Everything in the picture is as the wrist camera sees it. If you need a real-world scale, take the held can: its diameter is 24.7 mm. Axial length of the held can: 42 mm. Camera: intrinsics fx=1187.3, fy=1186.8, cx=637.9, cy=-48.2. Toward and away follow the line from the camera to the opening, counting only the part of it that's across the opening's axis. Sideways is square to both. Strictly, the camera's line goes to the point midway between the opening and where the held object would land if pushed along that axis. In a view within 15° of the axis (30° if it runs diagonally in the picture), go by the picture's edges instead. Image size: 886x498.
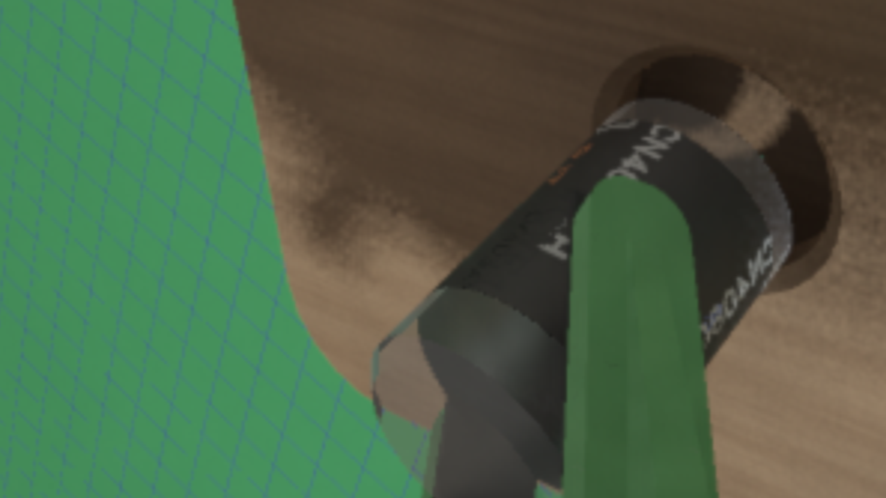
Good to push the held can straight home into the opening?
No. Swing the held can's tail end 8° closer to the camera, pivoting on its leading end. Then push it straight in.

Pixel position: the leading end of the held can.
(702, 181)

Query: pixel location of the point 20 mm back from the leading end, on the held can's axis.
(599, 299)

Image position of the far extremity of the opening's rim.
(652, 235)

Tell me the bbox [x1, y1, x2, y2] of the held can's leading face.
[626, 104, 783, 255]

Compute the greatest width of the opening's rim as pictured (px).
250

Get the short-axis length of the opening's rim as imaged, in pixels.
180

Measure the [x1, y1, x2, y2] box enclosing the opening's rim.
[605, 62, 823, 280]

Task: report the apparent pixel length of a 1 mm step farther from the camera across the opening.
6.4

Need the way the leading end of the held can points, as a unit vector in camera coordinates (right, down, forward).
[0.56, -0.46, 0.69]

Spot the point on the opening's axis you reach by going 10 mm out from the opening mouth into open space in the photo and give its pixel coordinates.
(665, 221)

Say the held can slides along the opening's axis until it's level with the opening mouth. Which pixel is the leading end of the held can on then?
(708, 174)

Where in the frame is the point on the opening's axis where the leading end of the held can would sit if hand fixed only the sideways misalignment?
(703, 180)

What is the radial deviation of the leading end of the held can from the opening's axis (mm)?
0
